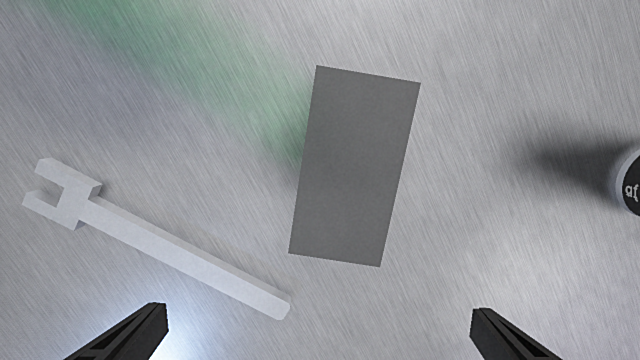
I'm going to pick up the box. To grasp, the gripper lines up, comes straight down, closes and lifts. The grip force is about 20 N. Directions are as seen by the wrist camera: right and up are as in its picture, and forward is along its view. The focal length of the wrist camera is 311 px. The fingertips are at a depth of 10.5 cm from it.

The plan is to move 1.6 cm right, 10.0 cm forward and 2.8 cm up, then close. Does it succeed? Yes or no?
Yes

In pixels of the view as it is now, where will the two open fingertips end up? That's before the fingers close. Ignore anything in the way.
[267, 207] and [421, 209]

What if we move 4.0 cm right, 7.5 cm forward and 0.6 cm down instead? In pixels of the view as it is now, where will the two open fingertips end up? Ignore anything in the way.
[300, 270] and [476, 273]

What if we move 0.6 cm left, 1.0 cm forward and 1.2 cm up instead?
[164, 273] and [440, 277]

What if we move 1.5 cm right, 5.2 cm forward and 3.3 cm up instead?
[247, 206] and [449, 209]

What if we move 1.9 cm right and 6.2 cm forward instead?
[260, 266] and [450, 269]

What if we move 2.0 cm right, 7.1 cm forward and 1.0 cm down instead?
[264, 279] and [444, 281]

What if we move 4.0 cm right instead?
[285, 316] and [587, 321]
